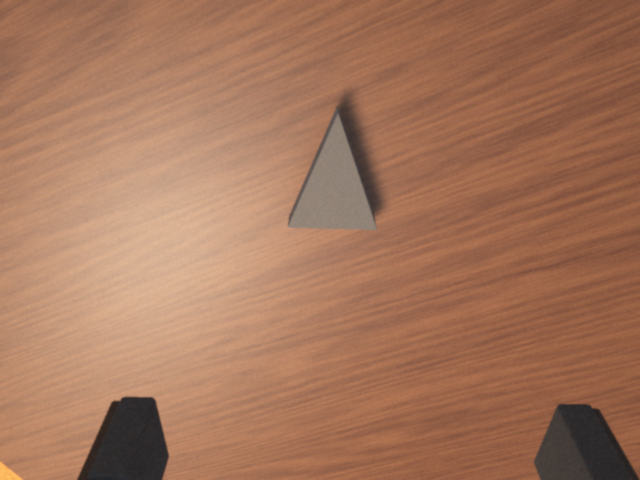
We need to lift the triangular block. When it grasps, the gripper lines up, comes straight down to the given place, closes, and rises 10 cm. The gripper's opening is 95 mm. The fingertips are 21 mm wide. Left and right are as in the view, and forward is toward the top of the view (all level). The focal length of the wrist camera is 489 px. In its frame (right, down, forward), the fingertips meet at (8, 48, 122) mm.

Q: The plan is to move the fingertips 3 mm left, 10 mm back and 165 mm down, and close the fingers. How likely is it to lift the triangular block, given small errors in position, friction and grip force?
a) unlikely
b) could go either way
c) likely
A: b
